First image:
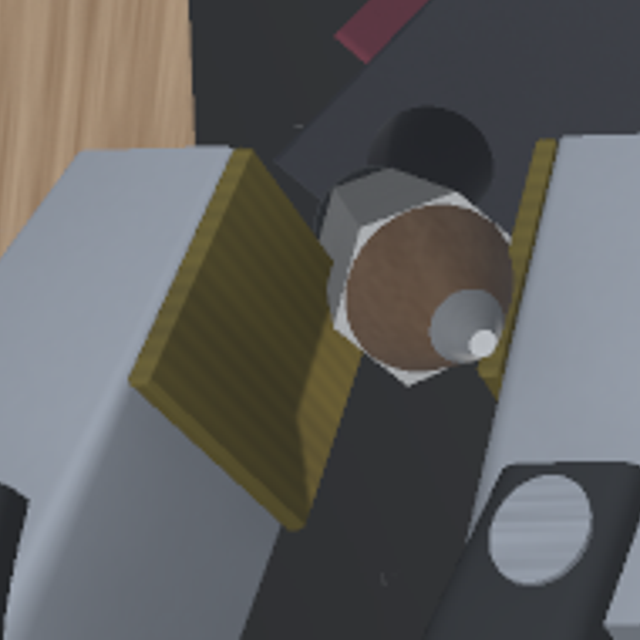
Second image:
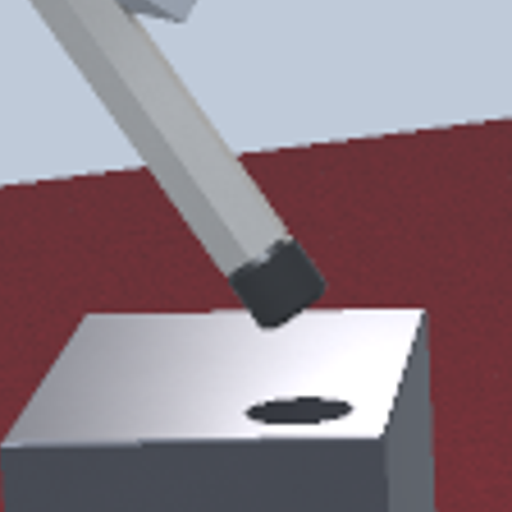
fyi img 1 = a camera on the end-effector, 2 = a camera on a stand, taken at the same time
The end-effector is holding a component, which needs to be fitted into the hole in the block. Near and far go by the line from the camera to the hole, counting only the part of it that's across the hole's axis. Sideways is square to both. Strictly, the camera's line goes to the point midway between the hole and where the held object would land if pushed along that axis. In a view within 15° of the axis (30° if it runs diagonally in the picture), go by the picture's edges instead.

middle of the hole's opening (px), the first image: (430, 165)
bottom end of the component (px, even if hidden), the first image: (370, 216)
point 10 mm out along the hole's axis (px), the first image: (396, 205)
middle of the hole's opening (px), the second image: (299, 411)
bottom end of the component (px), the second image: (297, 311)
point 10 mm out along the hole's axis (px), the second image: (295, 335)
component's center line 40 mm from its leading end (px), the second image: (113, 51)
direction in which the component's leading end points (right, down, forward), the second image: [0.55, 0.81, 0.22]
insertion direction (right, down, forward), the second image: [0.01, 0.96, 0.28]
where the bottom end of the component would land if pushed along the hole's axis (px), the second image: (303, 413)
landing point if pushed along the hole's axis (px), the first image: (418, 161)

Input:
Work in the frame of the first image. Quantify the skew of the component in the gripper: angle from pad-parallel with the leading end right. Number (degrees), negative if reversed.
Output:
-28

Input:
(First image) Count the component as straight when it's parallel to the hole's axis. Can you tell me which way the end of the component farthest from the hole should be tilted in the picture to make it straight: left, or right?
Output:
Left

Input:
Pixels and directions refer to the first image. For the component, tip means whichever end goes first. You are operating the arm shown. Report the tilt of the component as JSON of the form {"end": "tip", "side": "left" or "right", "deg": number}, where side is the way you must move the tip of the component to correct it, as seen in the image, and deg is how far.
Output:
{"end": "tip", "side": "right", "deg": 5}

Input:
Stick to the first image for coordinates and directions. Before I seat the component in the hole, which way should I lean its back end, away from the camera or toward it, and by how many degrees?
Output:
Away from the camera, by 33 degrees.

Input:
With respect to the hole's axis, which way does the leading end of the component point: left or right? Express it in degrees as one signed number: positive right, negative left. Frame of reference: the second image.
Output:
32
